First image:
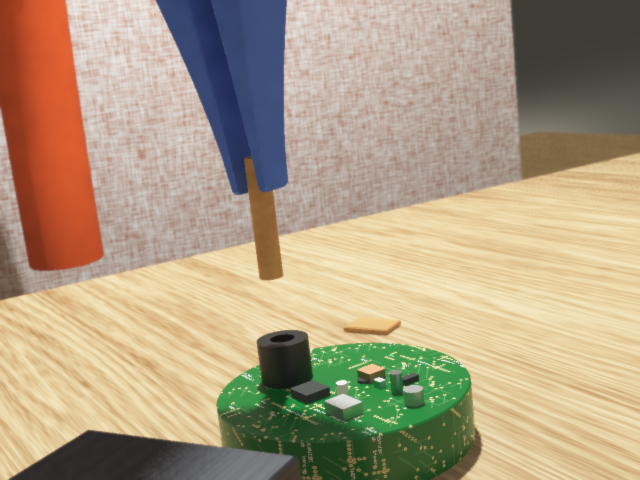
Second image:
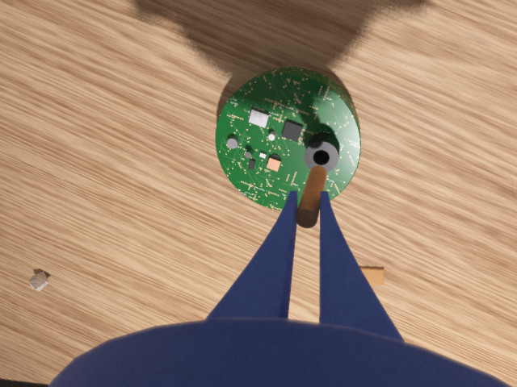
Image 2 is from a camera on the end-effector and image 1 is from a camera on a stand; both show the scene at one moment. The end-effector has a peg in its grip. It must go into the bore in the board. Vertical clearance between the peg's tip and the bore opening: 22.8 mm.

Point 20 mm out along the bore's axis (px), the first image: [275, 283]
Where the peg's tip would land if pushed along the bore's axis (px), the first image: [279, 339]
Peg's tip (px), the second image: [318, 173]
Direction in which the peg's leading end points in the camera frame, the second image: [0.26, -0.45, 0.85]
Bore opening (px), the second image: [321, 157]
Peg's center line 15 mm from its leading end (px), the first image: [266, 235]
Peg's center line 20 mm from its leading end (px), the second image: [313, 192]
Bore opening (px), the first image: [282, 338]
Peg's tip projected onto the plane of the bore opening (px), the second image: [322, 155]
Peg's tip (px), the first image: [271, 276]
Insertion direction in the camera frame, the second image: [0.24, -0.47, 0.85]
